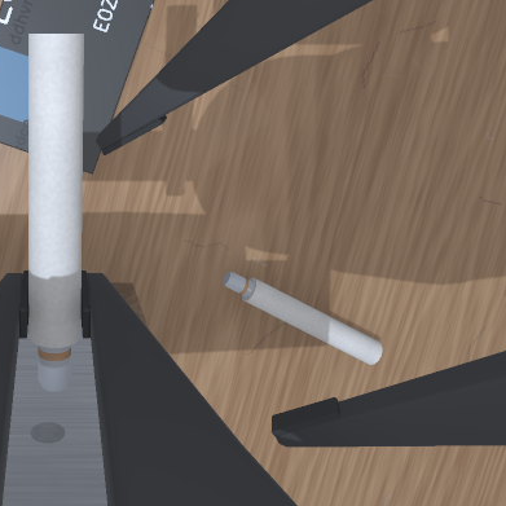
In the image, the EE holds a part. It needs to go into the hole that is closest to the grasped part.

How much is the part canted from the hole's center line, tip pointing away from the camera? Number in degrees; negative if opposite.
+1.9

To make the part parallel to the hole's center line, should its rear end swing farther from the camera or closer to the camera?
Farther

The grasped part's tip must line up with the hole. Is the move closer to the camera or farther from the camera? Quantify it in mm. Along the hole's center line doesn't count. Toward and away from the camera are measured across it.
0 mm

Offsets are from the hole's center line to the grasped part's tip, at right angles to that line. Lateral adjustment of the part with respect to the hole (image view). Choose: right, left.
Left

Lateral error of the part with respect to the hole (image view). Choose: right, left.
Right
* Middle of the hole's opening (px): (47, 432)
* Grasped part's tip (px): (54, 384)
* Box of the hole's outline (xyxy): [30, 422, 65, 443]
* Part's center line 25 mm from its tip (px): (55, 248)
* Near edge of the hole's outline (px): (47, 443)
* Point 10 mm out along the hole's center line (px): (47, 379)
